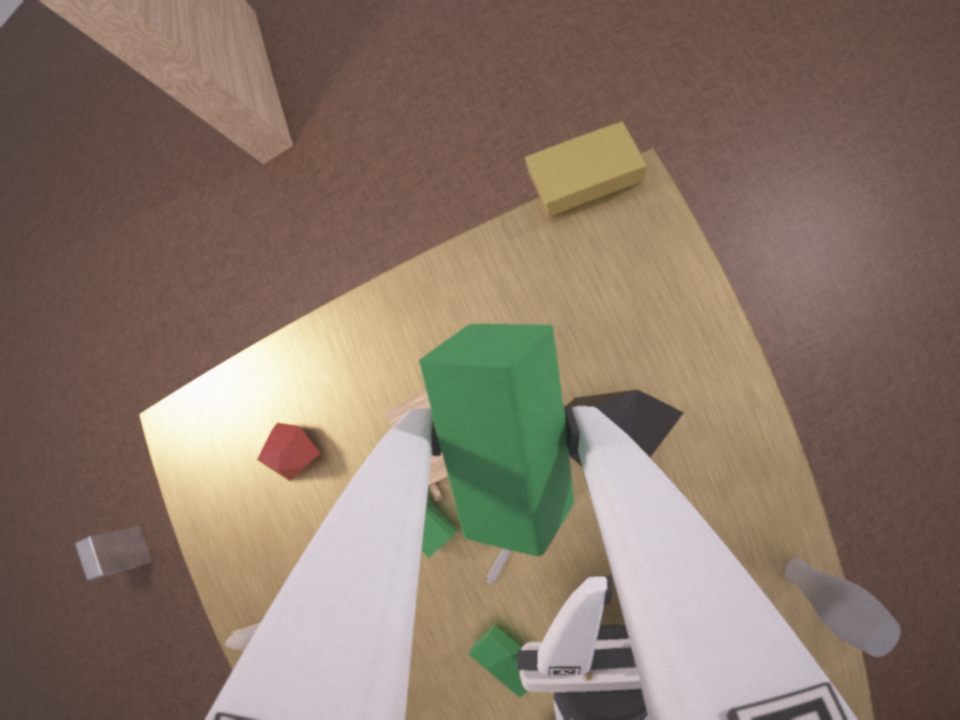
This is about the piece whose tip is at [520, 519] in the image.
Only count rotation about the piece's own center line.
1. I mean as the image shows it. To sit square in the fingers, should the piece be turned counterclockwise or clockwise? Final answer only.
Counterclockwise
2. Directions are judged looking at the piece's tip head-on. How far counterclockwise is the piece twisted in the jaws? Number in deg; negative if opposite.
31
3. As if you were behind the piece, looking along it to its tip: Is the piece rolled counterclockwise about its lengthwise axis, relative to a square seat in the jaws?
No
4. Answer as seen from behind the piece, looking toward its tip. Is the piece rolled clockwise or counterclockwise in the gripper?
Clockwise
